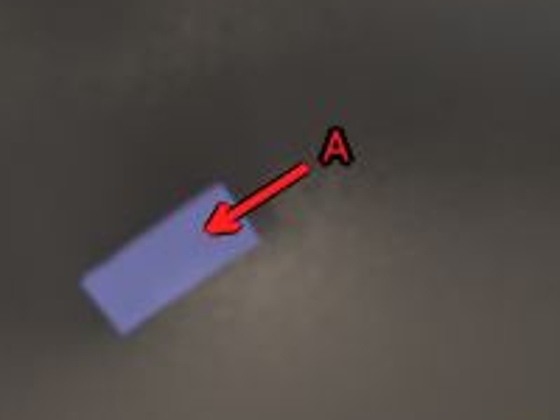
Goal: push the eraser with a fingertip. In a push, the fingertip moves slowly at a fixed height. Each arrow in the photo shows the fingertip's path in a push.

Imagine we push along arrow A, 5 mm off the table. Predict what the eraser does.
It slides along with almost no turn.

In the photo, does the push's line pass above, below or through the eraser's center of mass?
Through it

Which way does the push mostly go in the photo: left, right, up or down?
left

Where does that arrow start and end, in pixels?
From [304, 168] to [211, 228]
